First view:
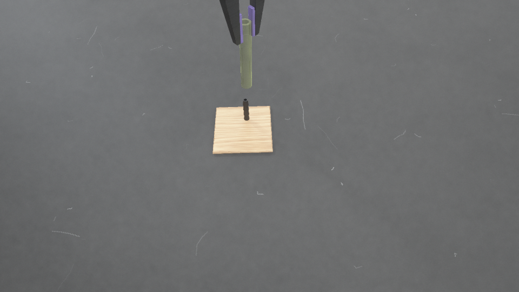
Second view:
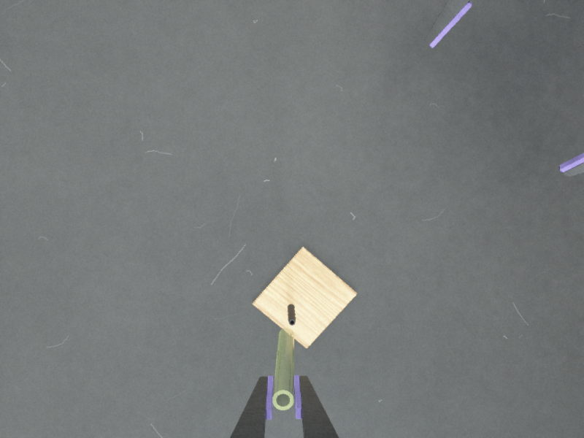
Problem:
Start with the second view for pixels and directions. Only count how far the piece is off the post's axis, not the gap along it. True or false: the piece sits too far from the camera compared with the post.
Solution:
True
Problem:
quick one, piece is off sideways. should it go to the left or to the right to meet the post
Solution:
to the right
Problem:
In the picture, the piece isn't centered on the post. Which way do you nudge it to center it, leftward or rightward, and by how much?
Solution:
Rightward, 3.6 mm
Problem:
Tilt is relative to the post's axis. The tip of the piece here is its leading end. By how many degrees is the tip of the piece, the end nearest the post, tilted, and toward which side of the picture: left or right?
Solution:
2° to the right
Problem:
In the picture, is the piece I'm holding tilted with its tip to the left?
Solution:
No
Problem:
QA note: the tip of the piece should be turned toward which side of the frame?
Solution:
Left
